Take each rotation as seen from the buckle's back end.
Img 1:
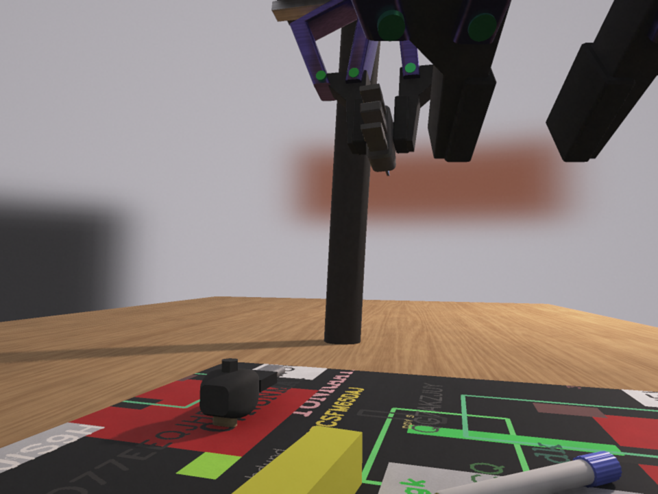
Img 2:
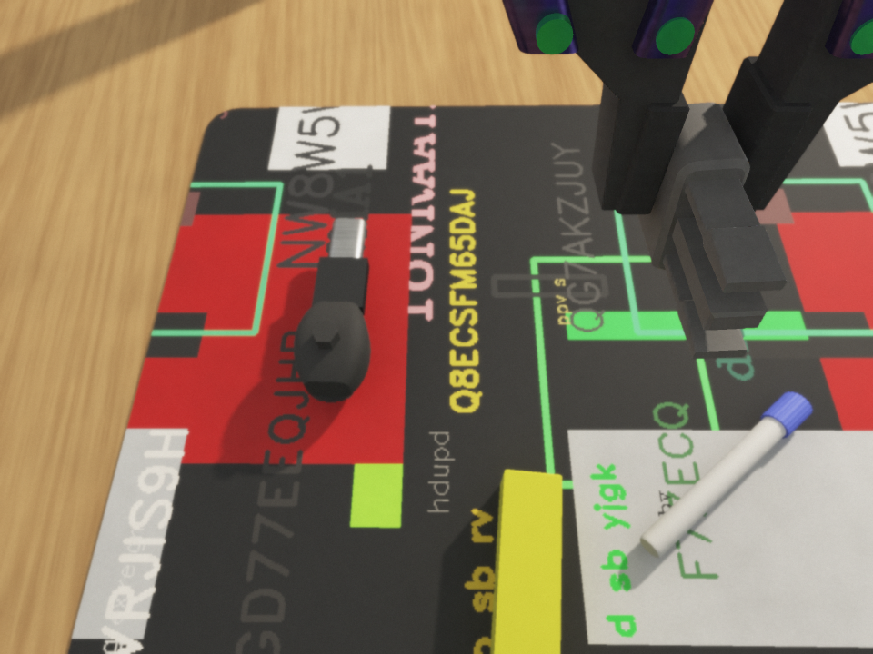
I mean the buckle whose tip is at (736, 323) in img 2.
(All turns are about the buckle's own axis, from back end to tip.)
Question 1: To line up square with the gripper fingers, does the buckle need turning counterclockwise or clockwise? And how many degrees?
Counterclockwise, 5°
